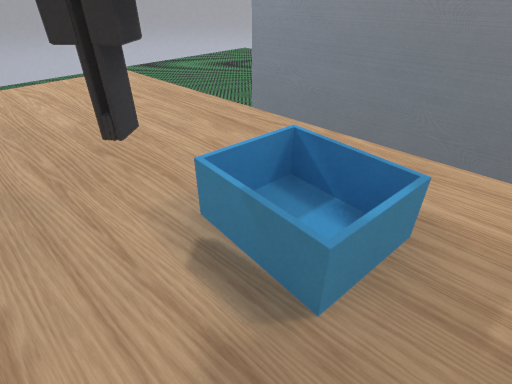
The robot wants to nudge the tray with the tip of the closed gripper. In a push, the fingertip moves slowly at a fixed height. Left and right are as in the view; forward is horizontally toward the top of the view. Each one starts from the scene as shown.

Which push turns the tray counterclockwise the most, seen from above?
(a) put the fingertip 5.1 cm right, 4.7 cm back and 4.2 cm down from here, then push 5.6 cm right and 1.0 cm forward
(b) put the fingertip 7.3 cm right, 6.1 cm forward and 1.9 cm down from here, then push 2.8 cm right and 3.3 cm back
(a)

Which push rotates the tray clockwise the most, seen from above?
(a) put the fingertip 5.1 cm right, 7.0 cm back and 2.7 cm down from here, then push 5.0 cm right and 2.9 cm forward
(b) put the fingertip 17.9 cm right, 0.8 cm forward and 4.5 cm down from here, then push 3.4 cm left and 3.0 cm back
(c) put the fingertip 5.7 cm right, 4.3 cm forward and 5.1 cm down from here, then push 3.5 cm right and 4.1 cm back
(b)

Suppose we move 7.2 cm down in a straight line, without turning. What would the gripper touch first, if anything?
The table

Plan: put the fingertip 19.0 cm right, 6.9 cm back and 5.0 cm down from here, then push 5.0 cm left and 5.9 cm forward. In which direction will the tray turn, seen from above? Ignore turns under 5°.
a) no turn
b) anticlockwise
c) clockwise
b

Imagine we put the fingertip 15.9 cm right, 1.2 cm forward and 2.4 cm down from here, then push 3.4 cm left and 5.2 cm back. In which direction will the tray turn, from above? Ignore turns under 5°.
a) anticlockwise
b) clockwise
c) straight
b

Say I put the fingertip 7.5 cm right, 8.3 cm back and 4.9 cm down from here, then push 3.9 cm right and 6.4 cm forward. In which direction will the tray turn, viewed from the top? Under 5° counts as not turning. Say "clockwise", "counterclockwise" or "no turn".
counterclockwise

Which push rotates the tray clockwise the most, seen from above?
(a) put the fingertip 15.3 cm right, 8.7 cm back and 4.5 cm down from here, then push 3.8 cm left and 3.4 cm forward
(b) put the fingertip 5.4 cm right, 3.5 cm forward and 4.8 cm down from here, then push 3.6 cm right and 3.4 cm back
(a)

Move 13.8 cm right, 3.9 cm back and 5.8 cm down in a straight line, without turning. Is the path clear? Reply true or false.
false

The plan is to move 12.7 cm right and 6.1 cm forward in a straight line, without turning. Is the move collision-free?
Yes
